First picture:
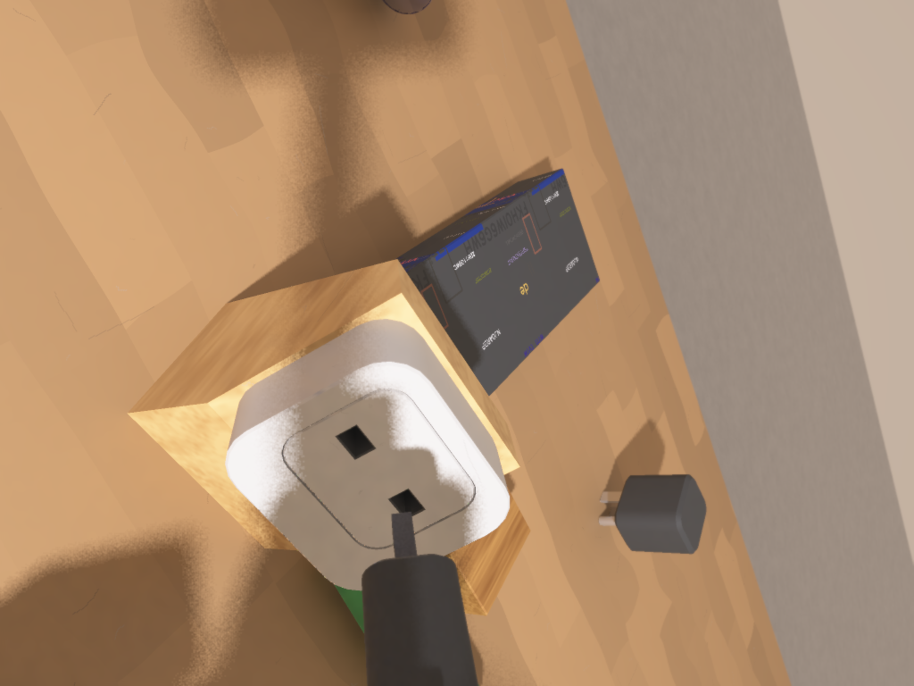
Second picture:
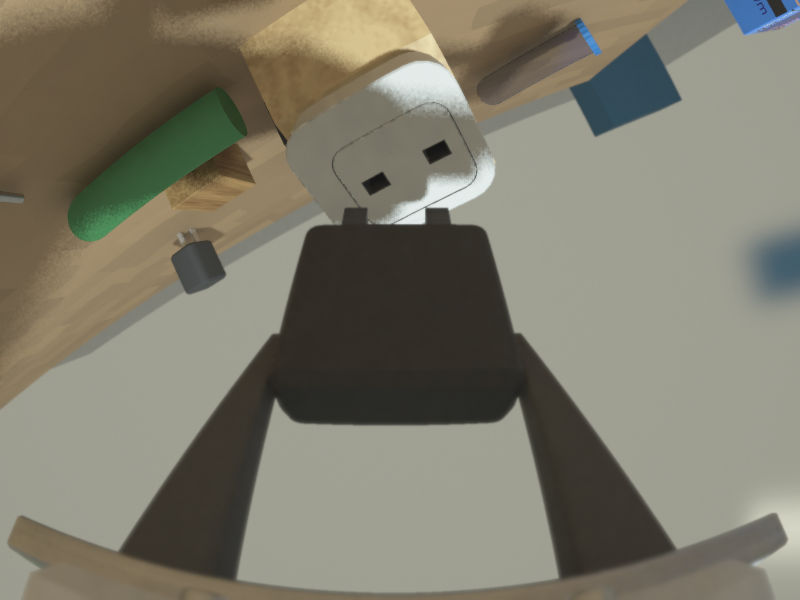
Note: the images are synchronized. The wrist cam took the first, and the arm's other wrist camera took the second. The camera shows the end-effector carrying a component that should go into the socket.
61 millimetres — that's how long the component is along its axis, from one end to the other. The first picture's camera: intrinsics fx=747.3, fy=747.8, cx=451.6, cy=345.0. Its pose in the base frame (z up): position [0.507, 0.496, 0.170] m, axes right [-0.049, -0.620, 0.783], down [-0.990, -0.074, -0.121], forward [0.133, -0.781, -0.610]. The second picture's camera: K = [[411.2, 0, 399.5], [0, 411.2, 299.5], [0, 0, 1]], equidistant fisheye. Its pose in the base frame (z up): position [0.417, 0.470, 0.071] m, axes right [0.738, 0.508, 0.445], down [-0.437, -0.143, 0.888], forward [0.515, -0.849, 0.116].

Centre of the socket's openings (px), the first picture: (382, 474)
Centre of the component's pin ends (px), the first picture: (403, 558)
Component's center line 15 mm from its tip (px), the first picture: (410, 620)
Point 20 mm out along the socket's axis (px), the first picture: (385, 536)
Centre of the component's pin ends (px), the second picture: (396, 212)
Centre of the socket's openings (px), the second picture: (406, 167)
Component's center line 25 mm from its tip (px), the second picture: (396, 271)
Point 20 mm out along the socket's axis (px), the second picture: (413, 197)
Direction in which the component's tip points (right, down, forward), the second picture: [-0.01, -0.70, 0.71]
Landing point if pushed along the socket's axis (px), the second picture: (391, 178)
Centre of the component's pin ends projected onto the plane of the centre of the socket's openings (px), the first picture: (398, 489)

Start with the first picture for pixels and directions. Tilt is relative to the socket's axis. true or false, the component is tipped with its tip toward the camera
true

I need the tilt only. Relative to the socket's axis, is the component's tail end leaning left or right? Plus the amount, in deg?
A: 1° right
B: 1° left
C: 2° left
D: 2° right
D

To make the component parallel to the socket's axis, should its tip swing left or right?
Right

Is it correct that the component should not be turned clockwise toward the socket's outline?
Yes

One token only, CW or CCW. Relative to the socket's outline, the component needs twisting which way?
CCW

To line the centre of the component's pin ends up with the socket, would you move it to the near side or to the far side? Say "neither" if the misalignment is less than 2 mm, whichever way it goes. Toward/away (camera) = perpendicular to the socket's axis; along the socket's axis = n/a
Near side

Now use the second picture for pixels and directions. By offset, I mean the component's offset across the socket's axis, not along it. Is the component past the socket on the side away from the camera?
Yes

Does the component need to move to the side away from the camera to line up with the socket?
No
